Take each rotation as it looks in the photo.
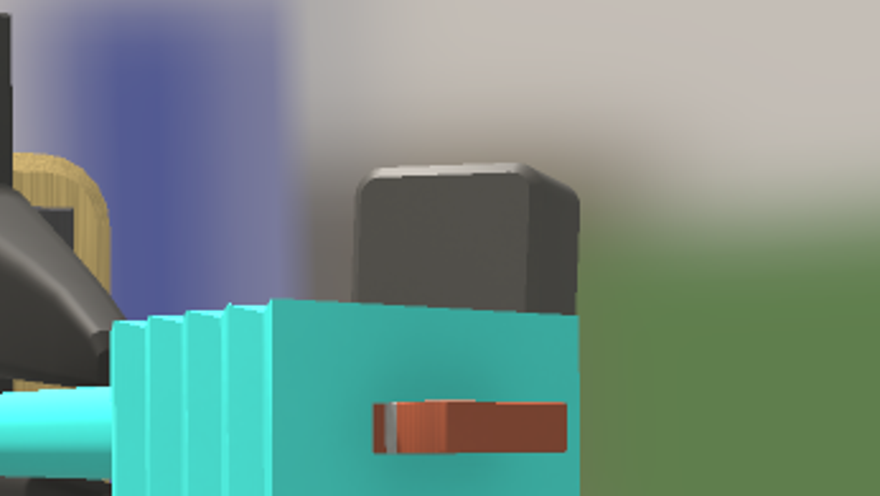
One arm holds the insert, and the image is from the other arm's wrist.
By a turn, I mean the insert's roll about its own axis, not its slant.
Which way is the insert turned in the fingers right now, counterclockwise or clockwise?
clockwise
